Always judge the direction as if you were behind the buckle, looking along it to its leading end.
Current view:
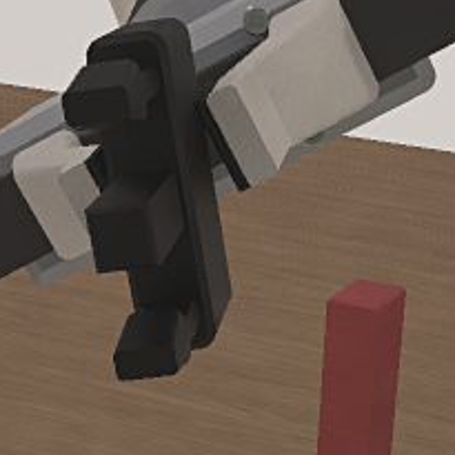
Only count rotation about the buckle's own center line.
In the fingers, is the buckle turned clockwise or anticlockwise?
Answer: anticlockwise
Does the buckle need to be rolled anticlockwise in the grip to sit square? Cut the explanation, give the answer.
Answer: no
